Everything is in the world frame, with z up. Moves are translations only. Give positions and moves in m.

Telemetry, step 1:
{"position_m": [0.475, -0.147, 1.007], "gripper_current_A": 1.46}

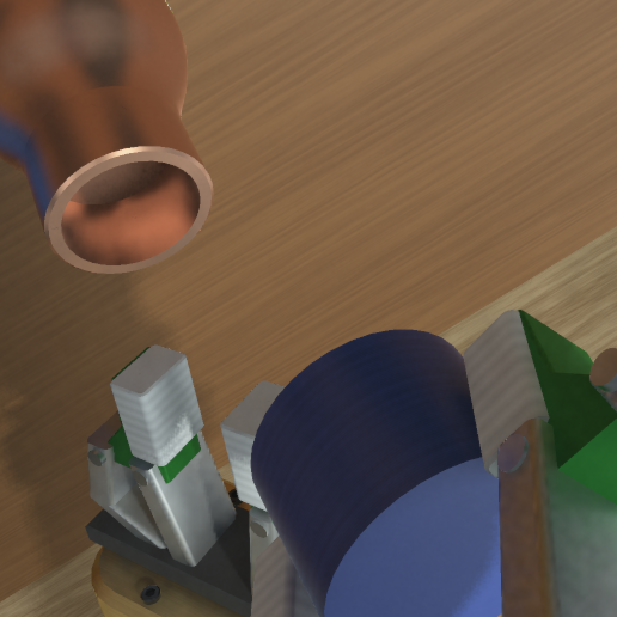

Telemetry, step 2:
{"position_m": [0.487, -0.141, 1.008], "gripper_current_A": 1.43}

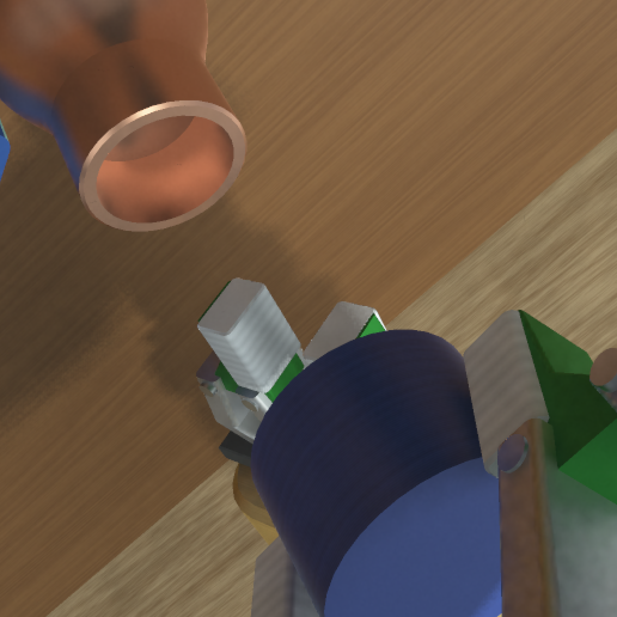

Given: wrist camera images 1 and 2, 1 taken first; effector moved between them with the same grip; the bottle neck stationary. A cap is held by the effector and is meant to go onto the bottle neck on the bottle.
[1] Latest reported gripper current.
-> 1.43 A
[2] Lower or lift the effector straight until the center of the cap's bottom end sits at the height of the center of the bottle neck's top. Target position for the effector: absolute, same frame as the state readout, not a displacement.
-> [0.487, -0.141, 0.941]
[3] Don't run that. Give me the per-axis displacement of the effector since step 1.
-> [0.012, 0.006, 0.001]
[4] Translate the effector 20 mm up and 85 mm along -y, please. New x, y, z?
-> [0.487, -0.226, 1.028]
